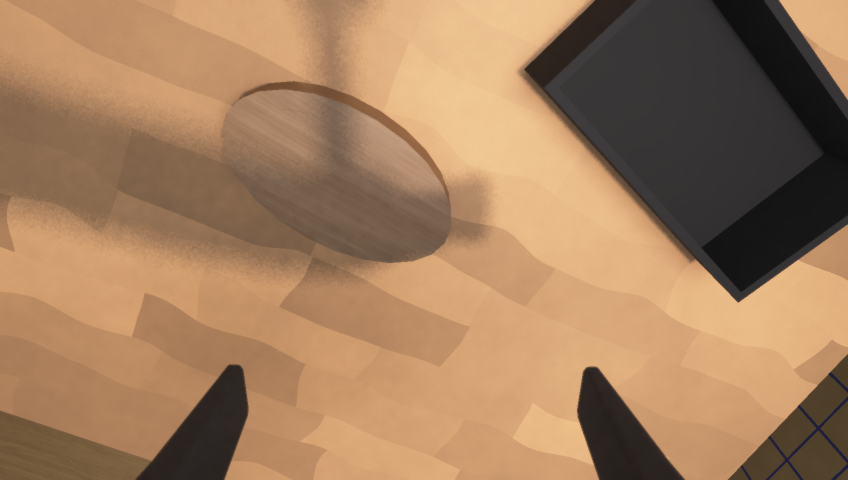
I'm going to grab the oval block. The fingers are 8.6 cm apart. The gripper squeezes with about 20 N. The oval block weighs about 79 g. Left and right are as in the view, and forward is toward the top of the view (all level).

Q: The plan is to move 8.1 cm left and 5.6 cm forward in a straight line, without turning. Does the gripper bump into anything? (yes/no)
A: no
